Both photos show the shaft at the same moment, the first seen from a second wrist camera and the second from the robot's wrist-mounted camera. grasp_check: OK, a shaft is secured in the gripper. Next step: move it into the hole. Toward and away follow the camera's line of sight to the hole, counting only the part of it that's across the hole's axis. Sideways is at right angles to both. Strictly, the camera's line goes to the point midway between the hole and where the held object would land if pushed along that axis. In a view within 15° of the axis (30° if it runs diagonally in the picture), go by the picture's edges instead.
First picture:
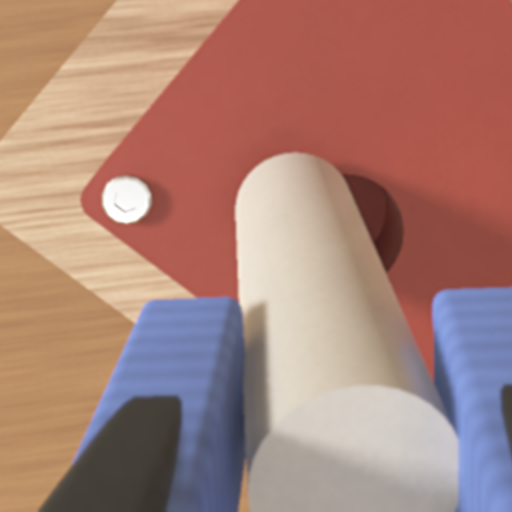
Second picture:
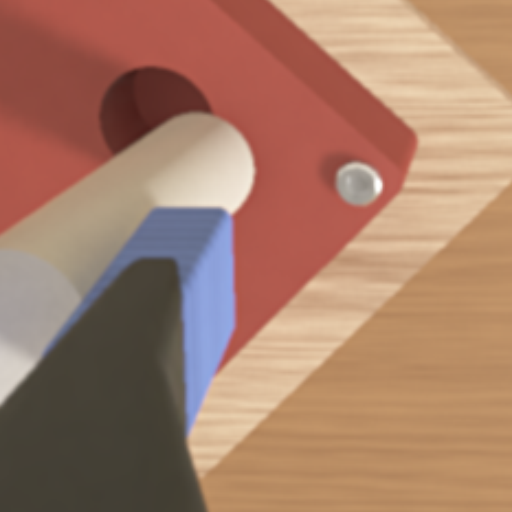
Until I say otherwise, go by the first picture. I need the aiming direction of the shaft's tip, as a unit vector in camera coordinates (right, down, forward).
[-0.12, -0.23, 0.97]
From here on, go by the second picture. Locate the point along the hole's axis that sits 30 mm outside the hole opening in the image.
(67, 210)
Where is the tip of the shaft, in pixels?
(199, 167)
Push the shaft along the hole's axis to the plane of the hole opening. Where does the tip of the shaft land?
(206, 158)
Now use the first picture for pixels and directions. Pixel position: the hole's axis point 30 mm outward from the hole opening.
(383, 313)
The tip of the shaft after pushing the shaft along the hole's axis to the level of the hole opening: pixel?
(292, 202)
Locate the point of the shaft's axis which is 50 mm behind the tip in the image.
(347, 436)
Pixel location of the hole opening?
(343, 233)
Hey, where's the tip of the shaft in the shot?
(294, 208)
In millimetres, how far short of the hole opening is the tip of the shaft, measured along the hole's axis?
3.3 mm
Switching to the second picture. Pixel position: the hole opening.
(156, 123)
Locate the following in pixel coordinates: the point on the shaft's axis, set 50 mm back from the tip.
(36, 306)
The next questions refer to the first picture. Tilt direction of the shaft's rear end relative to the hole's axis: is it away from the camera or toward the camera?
away
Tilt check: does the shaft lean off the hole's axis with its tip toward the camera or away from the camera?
toward
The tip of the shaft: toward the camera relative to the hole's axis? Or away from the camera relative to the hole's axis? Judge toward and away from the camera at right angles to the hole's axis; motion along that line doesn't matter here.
toward
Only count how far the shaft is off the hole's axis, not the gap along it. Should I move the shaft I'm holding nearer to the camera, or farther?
I should move it farther.
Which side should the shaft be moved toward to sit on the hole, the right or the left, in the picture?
right
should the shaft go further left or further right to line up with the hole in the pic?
further right
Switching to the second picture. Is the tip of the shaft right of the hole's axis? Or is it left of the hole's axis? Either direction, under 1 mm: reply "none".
right
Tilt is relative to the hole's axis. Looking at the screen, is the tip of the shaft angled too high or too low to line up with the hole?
Too low
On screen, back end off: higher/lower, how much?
Higher, 6°
